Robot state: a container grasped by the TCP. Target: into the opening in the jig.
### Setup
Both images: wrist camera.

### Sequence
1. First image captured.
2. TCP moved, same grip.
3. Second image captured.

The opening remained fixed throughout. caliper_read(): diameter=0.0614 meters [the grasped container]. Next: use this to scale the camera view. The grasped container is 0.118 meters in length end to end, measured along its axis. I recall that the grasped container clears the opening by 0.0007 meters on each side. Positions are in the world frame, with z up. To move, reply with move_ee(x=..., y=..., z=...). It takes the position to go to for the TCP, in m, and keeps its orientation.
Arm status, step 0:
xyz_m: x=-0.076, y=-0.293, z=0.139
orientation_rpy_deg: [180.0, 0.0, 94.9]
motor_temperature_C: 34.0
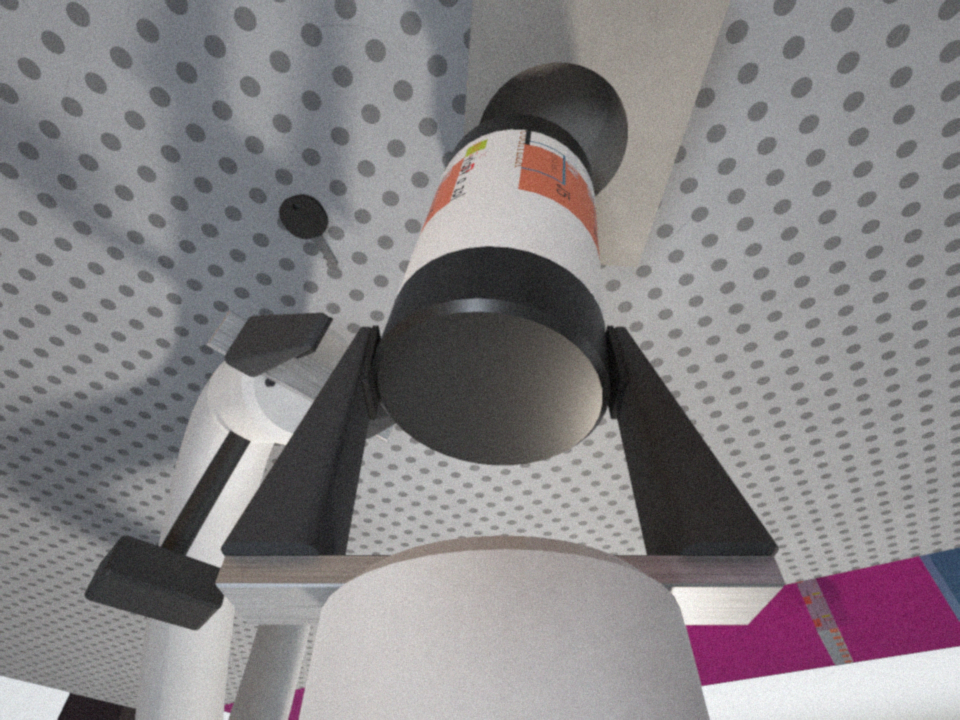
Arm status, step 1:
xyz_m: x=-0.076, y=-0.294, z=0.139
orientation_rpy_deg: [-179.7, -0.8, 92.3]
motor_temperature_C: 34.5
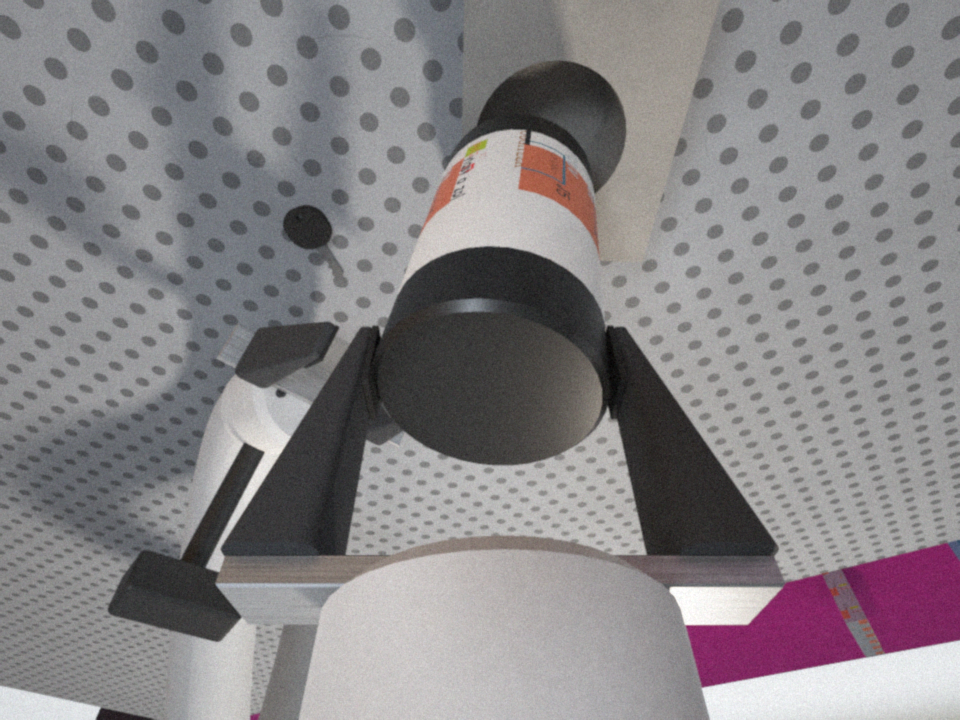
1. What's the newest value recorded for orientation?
[-179.7, -0.8, 92.3]
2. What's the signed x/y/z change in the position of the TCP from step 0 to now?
x=0.000, y=-0.001, z=0.000
